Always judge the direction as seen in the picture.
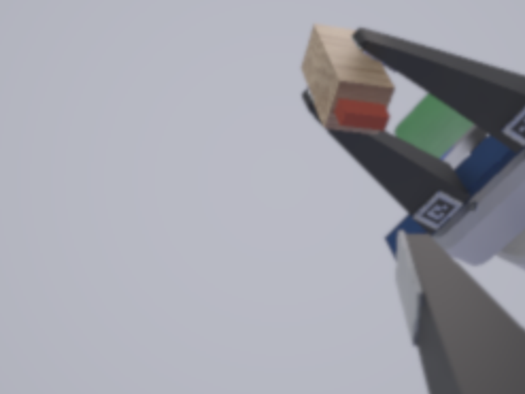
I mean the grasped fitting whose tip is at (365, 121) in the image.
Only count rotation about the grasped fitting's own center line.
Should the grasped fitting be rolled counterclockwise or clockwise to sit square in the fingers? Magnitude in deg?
Clockwise, 24.2°
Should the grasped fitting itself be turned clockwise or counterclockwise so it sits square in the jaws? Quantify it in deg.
Clockwise, 24.2°
